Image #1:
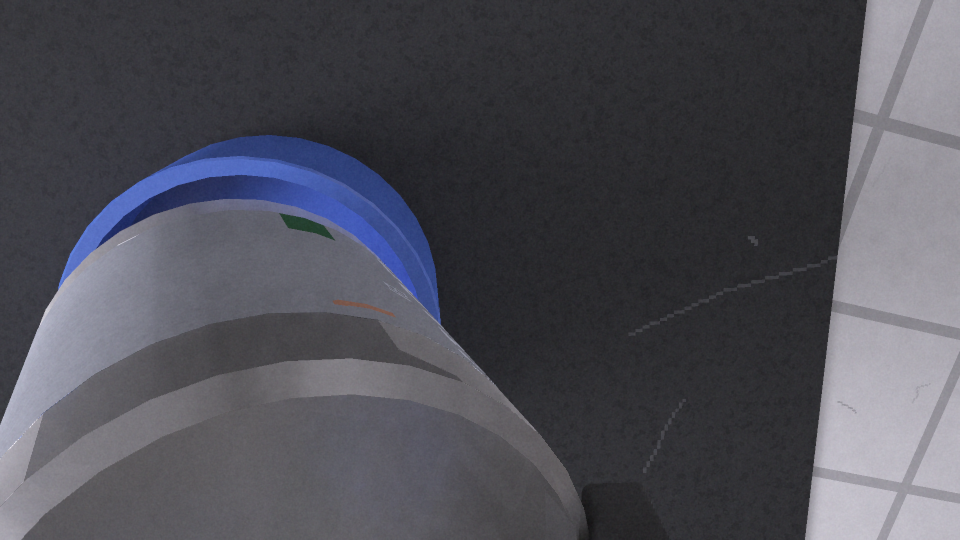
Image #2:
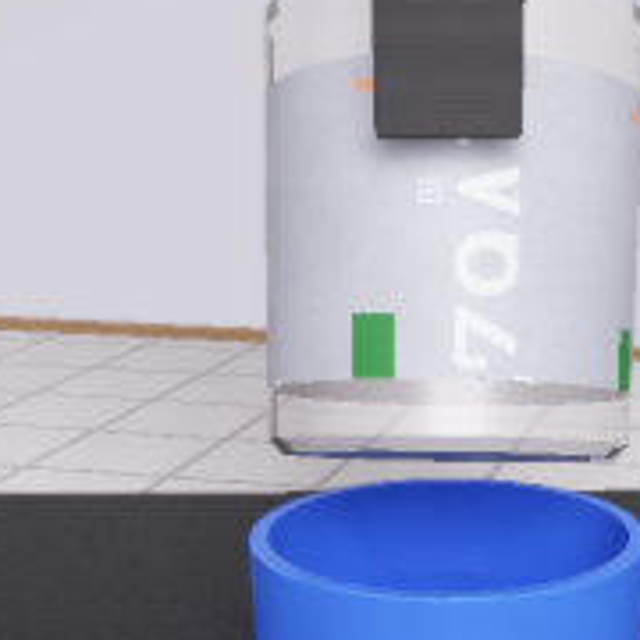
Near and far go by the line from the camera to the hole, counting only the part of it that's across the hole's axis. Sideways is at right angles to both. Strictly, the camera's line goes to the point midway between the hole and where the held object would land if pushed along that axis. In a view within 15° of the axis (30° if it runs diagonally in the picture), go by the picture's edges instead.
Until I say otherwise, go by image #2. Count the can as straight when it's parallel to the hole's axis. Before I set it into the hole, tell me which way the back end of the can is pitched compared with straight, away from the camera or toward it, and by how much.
Away from the camera by 16°
